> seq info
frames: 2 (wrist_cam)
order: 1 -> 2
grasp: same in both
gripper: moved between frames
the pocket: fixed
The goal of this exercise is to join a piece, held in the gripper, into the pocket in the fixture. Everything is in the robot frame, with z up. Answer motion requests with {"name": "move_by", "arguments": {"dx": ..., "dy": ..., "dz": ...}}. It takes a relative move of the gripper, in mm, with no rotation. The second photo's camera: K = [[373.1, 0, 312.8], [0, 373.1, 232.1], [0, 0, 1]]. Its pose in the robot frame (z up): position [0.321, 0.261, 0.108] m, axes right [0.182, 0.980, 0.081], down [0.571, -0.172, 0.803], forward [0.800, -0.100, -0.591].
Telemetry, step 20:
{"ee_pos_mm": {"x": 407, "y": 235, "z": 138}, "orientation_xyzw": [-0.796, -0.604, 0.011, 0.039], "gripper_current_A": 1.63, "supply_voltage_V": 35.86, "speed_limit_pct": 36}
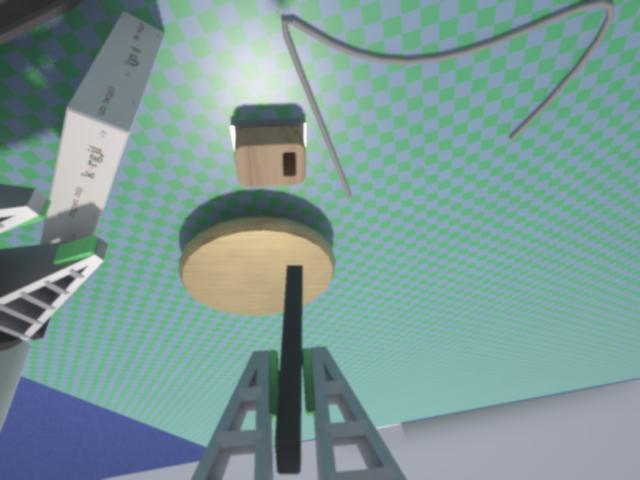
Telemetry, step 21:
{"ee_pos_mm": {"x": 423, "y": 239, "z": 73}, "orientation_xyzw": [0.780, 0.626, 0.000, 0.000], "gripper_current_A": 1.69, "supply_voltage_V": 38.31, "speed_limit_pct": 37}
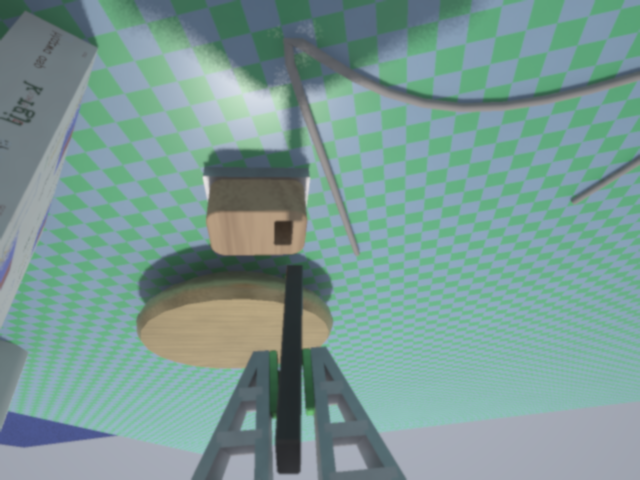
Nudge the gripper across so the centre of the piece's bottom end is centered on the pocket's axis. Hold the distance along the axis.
{"name": "move_by", "arguments": {"dx": 1, "dy": -4, "dz": 0}}
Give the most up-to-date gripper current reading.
1.69 A
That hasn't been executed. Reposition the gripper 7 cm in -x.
{"name": "move_by", "arguments": {"dx": -70, "dy": 0, "dz": 0}}
